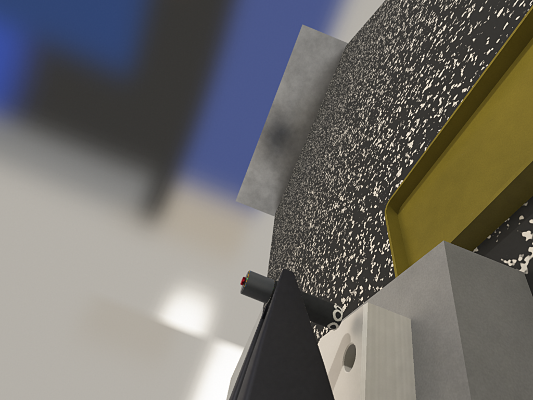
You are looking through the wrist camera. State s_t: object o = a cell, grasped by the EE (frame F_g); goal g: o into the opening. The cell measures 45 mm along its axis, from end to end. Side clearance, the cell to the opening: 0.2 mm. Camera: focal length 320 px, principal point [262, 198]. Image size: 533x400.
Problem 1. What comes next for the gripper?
Move the cell 13.0 mm down in the image and 4.2 mm towards the camera. Then push it straight in.
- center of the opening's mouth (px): [349, 357]
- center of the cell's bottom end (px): [337, 318]
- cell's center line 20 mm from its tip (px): [295, 301]
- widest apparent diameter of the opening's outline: 29 px
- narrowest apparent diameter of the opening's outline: 11 px
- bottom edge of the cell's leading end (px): [334, 330]
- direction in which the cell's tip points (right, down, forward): [0.92, 0.38, 0.04]
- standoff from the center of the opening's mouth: 7.2 mm
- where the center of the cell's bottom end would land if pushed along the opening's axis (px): [353, 324]
